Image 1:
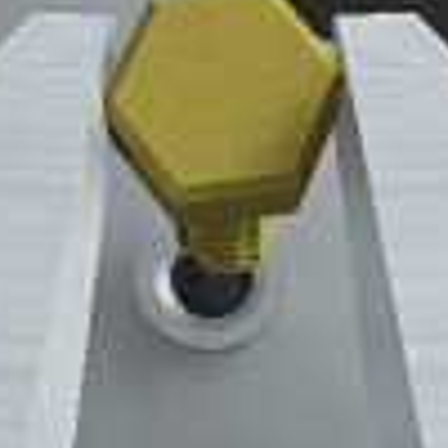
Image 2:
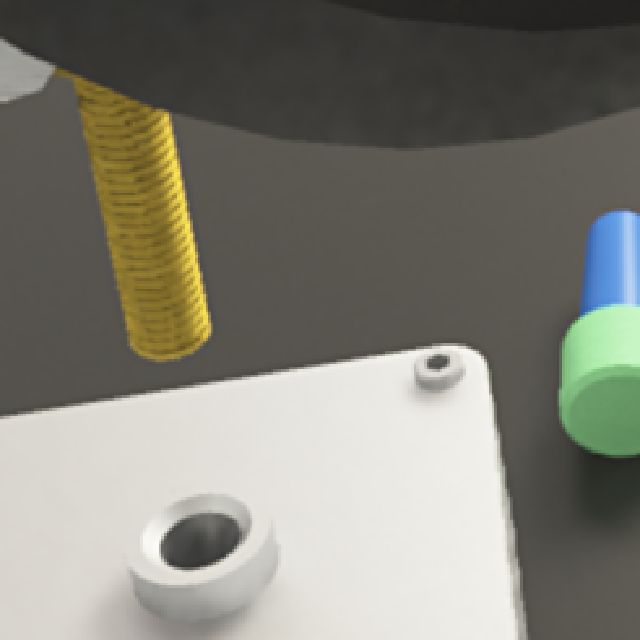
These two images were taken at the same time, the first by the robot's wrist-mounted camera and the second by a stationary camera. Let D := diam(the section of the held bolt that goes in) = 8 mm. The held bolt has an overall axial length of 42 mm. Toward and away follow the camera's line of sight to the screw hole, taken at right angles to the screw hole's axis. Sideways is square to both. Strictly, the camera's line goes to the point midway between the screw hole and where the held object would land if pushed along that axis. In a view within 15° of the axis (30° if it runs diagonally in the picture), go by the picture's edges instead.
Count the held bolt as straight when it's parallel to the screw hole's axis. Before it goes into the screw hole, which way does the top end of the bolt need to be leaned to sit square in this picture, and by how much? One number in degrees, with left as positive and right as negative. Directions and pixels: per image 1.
2.3°
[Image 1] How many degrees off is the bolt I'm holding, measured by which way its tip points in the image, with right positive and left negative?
-2.3°
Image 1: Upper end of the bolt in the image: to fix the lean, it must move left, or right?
left
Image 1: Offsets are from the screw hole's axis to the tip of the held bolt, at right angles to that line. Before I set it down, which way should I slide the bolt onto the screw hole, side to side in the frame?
Left
